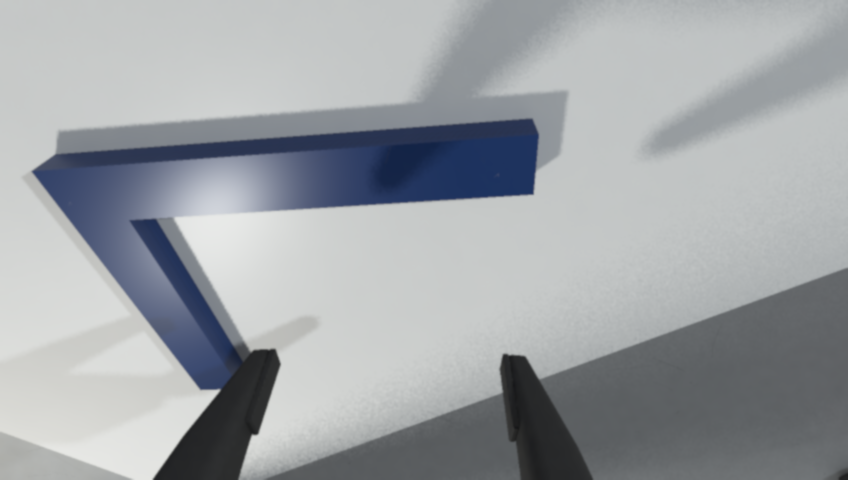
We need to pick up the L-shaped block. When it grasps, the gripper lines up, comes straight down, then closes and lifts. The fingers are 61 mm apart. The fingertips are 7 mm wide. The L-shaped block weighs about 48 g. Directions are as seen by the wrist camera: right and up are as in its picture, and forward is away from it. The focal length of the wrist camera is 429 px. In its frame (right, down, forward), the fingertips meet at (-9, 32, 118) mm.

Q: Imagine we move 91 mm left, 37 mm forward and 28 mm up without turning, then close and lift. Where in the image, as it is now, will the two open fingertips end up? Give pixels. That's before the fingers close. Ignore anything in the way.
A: (60, 250) and (228, 253)

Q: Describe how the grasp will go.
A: It's held firmly, and lifts cleanly.
